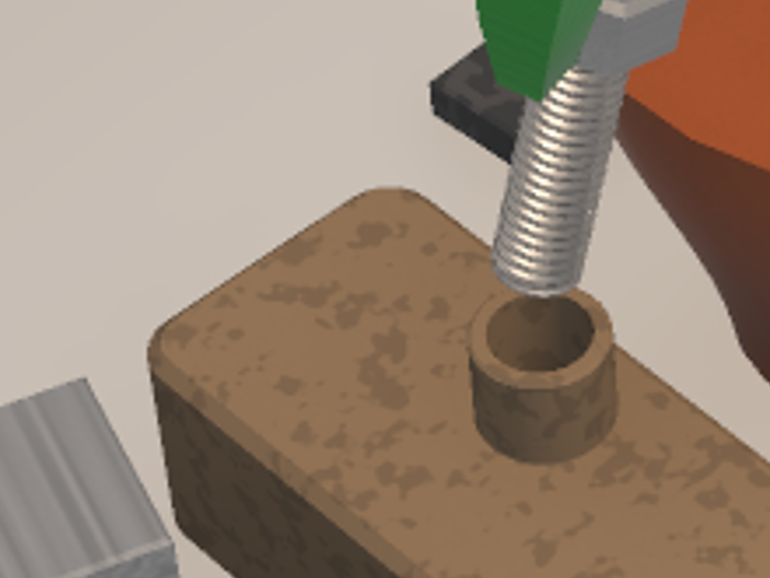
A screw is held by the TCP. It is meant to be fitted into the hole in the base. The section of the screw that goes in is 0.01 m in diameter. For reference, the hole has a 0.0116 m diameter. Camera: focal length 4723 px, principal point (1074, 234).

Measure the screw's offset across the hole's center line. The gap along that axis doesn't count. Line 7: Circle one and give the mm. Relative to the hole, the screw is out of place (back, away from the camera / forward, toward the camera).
Back, away from the camera, 2.4 mm
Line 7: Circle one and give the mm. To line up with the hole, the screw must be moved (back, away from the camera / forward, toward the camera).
Forward, toward the camera, 2.4 mm
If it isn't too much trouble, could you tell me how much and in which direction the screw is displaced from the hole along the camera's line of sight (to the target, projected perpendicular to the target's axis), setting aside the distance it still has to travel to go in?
2.4 mm away from the camera
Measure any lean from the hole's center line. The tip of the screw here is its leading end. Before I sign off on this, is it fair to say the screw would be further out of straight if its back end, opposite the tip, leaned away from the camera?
Yes
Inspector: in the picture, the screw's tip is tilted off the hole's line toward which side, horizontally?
Left
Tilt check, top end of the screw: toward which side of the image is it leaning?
Right
